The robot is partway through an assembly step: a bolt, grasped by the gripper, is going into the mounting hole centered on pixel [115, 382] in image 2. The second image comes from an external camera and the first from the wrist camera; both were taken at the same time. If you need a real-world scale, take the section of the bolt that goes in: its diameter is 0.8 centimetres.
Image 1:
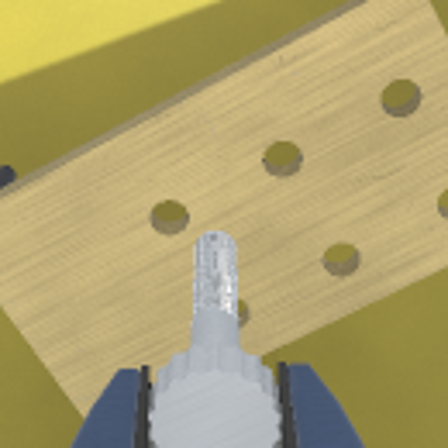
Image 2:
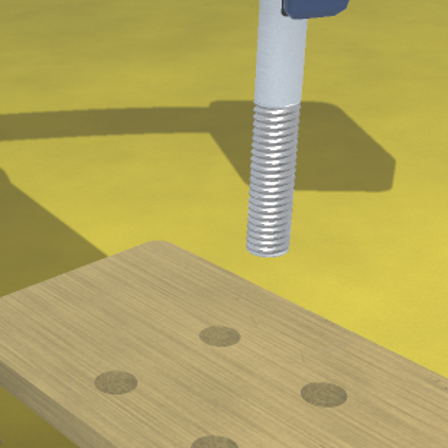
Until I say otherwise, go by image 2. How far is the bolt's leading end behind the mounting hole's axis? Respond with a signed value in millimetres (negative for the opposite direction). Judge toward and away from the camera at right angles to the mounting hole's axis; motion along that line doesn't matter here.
10.8
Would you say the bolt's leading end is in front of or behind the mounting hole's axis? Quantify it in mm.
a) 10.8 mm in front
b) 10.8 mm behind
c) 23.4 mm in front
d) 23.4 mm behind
b
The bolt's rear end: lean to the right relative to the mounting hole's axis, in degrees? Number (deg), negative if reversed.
0
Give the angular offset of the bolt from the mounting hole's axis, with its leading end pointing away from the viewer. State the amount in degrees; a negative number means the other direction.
-1
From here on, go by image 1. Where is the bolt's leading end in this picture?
(215, 247)
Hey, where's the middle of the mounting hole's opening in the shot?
(231, 314)
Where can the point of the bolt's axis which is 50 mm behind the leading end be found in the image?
(214, 409)
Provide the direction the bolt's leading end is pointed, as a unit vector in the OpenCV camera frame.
[0.01, -0.38, 0.92]
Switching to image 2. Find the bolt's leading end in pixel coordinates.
(267, 248)
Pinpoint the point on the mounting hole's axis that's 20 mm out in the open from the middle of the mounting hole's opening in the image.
(115, 291)
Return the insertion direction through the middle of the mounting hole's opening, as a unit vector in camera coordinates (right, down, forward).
[0.07, 0.85, 0.52]
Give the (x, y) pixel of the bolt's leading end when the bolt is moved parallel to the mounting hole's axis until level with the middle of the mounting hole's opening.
(259, 357)
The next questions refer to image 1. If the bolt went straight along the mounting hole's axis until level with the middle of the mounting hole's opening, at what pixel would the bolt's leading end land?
(213, 194)
